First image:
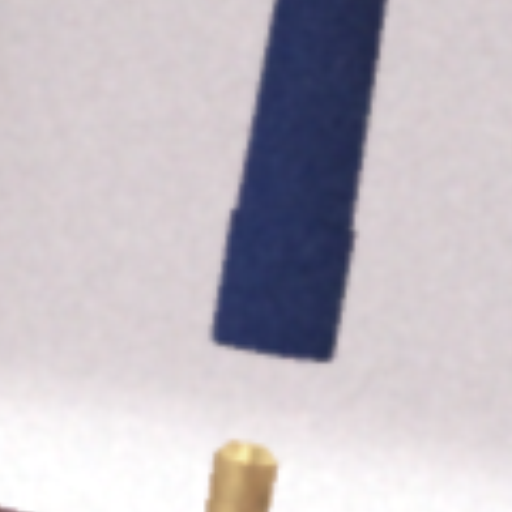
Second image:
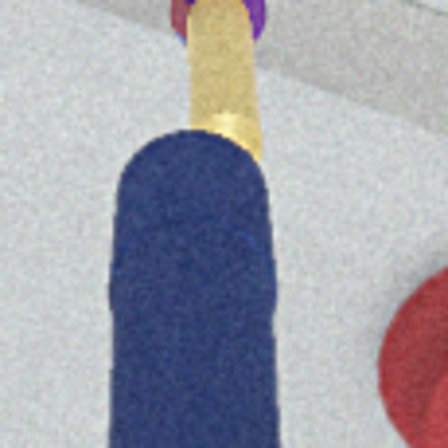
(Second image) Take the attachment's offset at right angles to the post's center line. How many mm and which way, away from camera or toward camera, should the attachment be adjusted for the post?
1.7 mm away from the camera.
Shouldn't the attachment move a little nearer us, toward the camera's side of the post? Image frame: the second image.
No
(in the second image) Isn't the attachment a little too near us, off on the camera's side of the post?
Yes
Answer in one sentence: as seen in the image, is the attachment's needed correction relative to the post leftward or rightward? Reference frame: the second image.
Its needed correction is rightward.
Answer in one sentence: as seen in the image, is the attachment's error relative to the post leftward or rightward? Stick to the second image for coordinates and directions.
Its error is leftward.
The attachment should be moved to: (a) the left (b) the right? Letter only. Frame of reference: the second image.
b
